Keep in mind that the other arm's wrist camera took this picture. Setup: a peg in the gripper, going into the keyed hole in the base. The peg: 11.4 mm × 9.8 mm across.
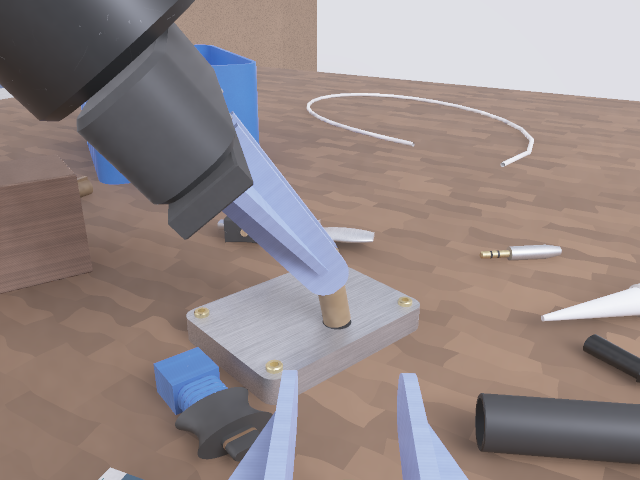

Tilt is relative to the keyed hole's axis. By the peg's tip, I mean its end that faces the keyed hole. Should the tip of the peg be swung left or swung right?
It should be swung left.

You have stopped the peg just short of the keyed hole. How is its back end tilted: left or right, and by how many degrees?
Left, 9.8°

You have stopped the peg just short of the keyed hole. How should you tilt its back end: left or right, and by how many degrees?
Right, 9.8°

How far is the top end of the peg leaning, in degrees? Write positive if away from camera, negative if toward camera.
-4.4°
